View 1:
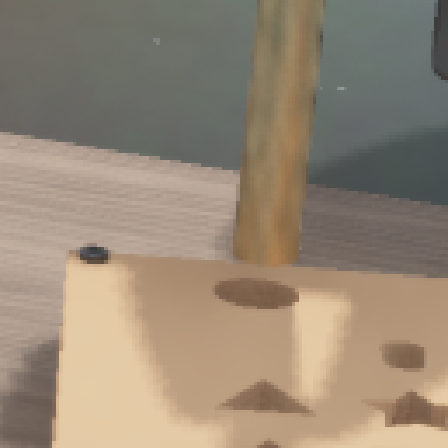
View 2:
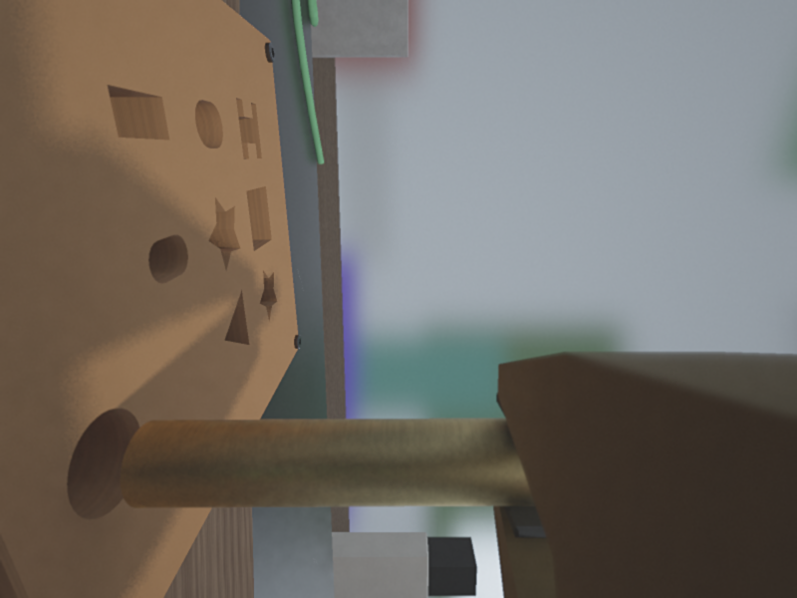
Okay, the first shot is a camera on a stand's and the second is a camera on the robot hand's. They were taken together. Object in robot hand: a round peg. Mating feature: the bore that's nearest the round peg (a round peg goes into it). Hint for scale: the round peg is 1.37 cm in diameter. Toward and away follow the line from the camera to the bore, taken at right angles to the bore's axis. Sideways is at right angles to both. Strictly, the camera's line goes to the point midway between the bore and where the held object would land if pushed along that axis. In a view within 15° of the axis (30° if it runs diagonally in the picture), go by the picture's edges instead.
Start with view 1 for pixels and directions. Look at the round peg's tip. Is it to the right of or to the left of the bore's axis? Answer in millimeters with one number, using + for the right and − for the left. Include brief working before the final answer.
Tip at [265, 255], bore at [256, 293]
Gap along the axis ≈ 7.9 mm
Pushed straight in, it lands at [261, 291]
Its miss has a component of 4.8 px to the right
Scale that way ≈ 4.89 px/mm
Offset = 4.8 / 4.89 = 1.0 mm
Answer: 1.0
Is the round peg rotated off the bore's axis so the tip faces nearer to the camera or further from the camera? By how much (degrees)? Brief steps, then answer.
If it were straight, the round peg would be seen about 71° from end-on
It's seen about 71° from end-on
Its back end leans 71 - 71 = 0°
Answer: 0°
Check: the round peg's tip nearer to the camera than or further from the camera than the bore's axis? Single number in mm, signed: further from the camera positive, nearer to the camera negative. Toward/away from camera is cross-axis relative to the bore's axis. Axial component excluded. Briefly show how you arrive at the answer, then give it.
View 1: tip at [265, 255], bore at [256, 293]
View 2: tip at [148, 462], bore at [109, 461]
Let g be the gap along the axis, d the offset away from view 1's camera, and s the offset to the right in view 1
s ≈ 1.0 mm
In view 1 it looks 7.9 mm out along the axis: 0.94 g + 0.34 d = 7.9
In view 2 it looks 5.5 mm out along the axis: 0.83 g - 0.44 d - 0.34 s = 5.5
Solving: g = 7.8 mm, d = 1.5 mm
Answer: 1.5
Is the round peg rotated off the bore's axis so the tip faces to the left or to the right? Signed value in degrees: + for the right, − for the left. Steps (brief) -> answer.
Tip at [265, 255]
50 mm back along its center line: [290, 19]
If it were straight, that would be at [288, 19]
The difference has a component of 1.5 px to the right
At about 5.02 px/mm, that's 1.5 / 5.02 = 0.3 mm
Its back end leans asin(0.3 / 50) = 0° that way
Answer: 0
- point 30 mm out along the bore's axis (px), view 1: [270, 153]
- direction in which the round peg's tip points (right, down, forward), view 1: [-0.11, 0.94, 0.33]
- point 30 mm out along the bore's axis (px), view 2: [283, 461]
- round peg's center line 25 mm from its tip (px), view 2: [297, 461]
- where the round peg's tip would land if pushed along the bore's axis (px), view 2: [101, 462]
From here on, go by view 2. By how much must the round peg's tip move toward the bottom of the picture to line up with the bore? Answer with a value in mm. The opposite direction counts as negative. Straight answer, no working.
-0.2
